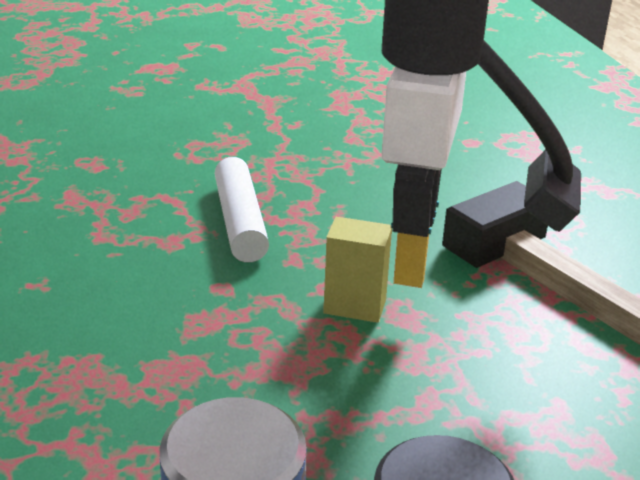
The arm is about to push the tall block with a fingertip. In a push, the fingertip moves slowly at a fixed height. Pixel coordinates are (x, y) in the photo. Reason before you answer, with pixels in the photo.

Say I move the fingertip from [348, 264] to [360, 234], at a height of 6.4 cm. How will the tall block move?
Center of mass: [357, 269]
The push is 6.4 cm up, and the edge of the base is 1.6 cm past the center of mass.
Tipping takes table friction over about 0.2, and most tables have more.
Answer: It starts to tip over.
